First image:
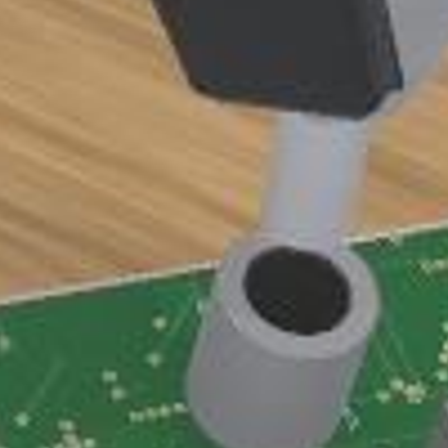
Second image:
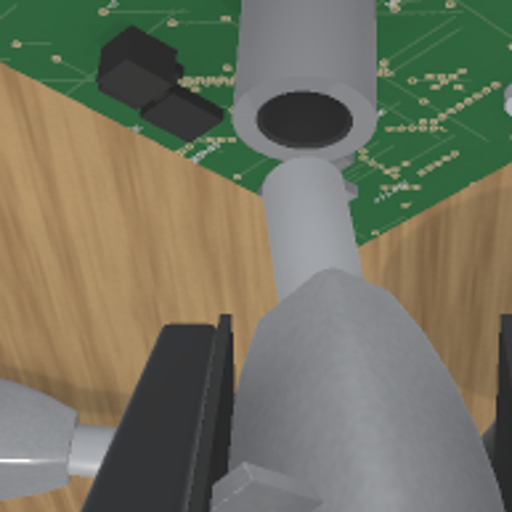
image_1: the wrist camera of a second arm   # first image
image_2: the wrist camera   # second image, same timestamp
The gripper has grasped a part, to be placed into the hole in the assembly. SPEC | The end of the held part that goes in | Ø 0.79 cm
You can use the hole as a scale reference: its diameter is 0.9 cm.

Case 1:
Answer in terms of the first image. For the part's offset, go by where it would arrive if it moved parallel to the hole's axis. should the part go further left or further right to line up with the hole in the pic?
further right
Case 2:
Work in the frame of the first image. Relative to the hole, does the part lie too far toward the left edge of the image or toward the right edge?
It lies too far toward the left edge.
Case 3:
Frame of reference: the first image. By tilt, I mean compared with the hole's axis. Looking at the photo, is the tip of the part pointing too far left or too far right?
It's pointing too far right.
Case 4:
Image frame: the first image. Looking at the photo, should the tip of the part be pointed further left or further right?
It should be pointed further left.
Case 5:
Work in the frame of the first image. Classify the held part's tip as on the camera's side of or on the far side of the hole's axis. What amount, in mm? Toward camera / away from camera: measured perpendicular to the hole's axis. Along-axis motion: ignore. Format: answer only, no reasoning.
0.3 mm to the far side
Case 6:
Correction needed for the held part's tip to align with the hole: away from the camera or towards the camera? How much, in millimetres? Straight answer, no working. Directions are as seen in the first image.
0.3 mm towards
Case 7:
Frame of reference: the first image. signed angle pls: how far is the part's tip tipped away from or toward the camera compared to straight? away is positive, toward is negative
-11°
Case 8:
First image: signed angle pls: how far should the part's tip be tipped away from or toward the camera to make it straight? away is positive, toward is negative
+11°
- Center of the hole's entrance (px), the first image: [297, 290]
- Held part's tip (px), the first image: [303, 222]
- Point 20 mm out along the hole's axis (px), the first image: [345, 144]
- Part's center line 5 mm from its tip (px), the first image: [313, 177]
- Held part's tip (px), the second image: [302, 183]
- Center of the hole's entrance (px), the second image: [304, 121]
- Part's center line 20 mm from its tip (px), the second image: [333, 359]
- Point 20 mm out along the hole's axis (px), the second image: [297, 296]
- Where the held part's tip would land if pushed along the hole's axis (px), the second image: [304, 112]
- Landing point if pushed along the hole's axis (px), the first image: [284, 282]
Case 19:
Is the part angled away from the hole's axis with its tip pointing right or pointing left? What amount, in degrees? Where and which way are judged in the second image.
9° left
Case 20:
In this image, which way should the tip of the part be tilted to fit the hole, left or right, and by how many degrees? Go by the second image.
Right, 9 degrees
